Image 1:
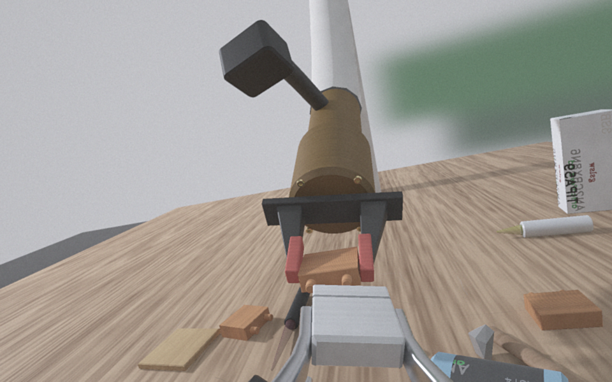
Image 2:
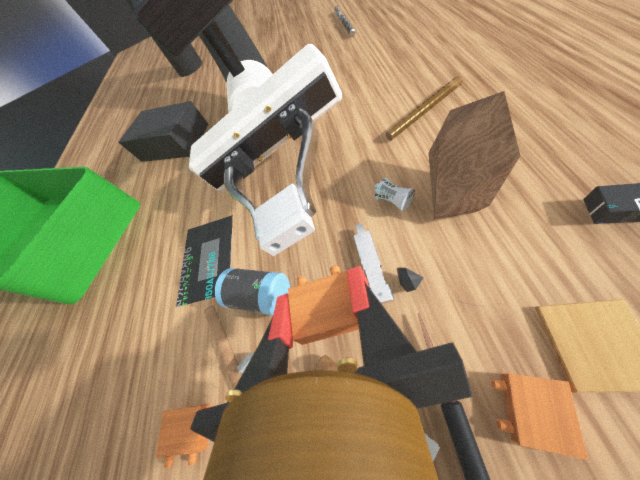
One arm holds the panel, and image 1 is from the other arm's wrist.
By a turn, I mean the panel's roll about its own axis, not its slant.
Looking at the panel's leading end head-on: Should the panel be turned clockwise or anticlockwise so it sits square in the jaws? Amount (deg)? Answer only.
clockwise, 7.2 degrees
